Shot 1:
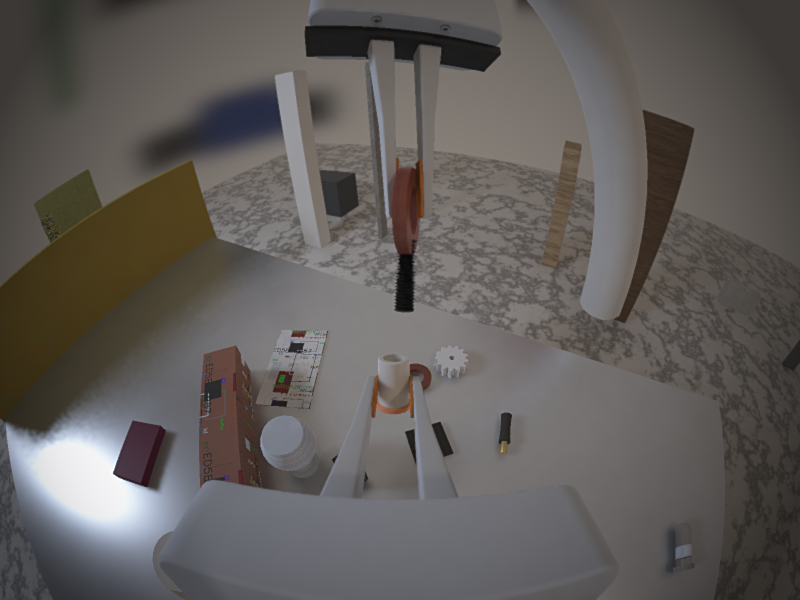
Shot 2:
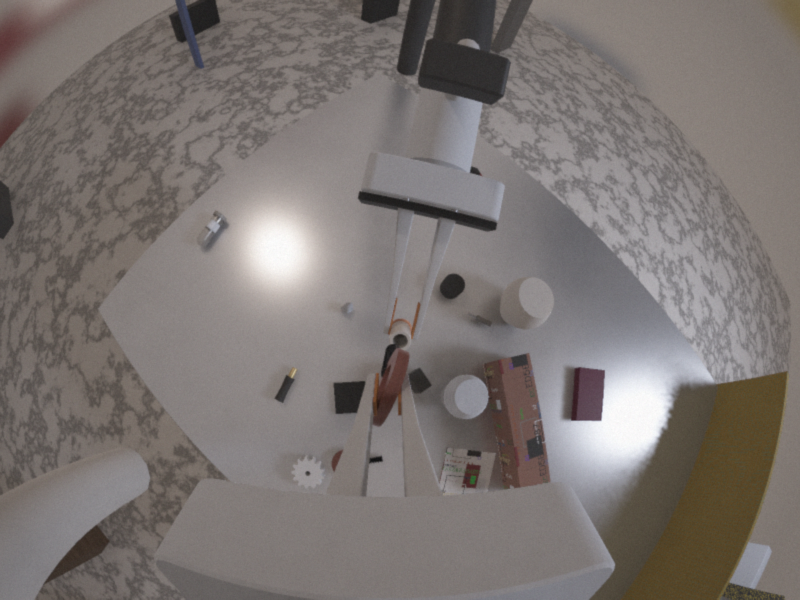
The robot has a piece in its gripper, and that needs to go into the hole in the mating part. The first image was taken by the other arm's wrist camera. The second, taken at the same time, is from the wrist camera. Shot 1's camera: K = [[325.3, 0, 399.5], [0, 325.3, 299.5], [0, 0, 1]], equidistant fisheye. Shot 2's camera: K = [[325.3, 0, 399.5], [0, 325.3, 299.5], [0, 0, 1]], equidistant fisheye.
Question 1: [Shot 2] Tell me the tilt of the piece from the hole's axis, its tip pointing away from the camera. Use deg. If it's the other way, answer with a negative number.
-2.2
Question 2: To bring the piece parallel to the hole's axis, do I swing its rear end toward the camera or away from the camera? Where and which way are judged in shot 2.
Toward
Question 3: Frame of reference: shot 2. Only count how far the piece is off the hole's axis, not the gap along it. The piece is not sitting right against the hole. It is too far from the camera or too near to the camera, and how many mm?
Too near to the camera, by 2.2 mm.
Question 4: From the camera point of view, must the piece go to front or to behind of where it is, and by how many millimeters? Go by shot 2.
To behind, 2.2 mm
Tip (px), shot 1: x=404, y=310
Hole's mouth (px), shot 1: x=393, y=357
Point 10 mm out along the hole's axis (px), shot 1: x=394, y=339
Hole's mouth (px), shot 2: x=400, y=341
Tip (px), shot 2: x=393, y=350
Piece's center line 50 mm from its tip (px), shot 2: x=387, y=389
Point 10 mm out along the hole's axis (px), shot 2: x=400, y=346
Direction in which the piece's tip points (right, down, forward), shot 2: [0.04, -0.25, 0.97]
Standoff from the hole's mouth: 24.8 mm
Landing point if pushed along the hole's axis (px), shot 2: x=394, y=338
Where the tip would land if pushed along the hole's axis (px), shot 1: x=403, y=359
